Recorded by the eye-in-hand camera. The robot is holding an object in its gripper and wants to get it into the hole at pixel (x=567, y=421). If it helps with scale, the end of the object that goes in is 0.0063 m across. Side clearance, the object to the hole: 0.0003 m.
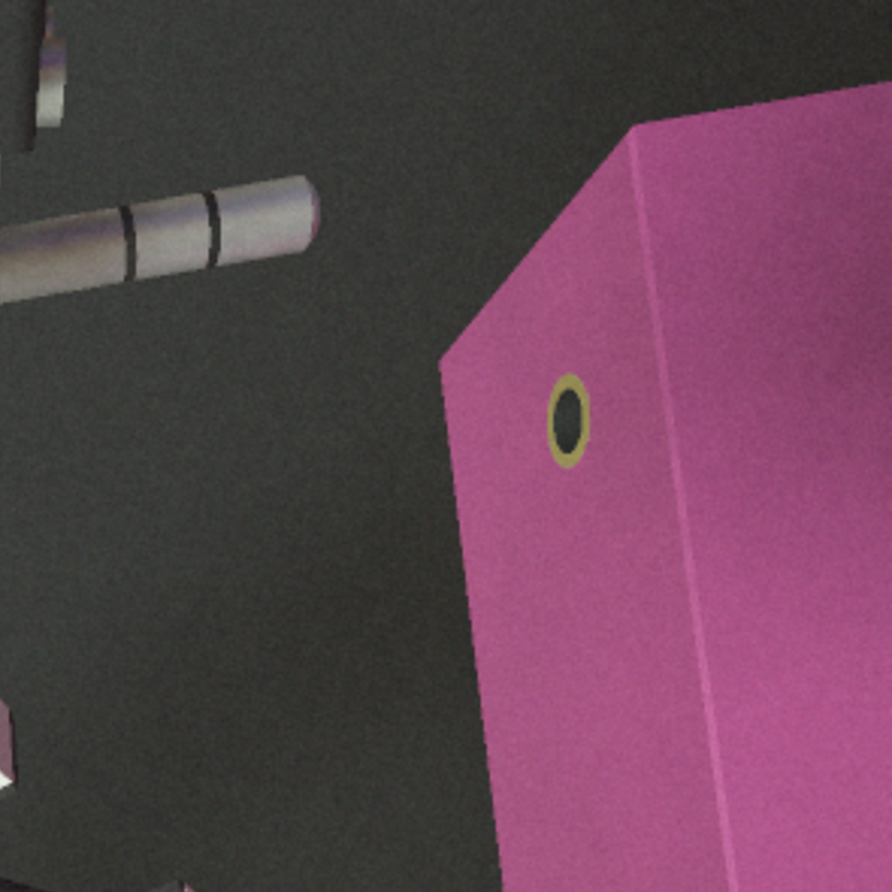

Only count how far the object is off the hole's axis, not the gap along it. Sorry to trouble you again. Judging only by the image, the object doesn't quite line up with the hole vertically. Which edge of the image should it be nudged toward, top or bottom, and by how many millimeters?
Bottom, 23 mm
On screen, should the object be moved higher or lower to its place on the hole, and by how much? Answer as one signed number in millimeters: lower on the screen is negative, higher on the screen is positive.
-23 mm
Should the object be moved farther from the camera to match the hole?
Yes
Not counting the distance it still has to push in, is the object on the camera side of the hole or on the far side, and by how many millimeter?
On the camera side, 15 mm.
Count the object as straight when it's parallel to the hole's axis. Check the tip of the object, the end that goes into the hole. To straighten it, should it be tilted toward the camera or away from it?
Toward the camera
